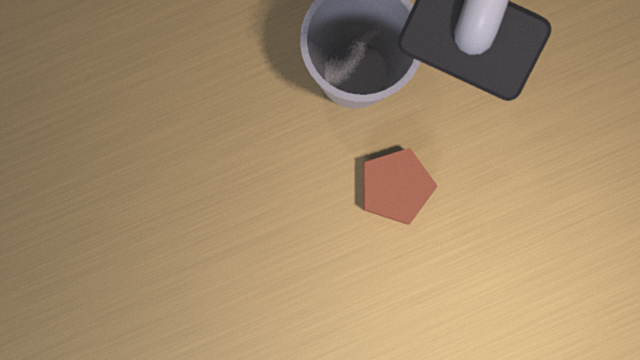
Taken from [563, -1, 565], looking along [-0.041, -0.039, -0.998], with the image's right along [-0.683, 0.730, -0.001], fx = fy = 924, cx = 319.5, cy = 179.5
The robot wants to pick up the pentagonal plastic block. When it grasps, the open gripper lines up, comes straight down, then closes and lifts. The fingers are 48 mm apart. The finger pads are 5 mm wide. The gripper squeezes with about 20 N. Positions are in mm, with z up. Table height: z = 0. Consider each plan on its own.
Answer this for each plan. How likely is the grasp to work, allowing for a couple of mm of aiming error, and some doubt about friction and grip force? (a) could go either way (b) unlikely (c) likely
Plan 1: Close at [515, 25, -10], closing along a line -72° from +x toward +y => b
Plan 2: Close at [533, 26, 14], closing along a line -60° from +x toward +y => b
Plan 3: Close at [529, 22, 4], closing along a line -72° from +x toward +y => a
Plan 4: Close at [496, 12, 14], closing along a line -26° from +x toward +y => b
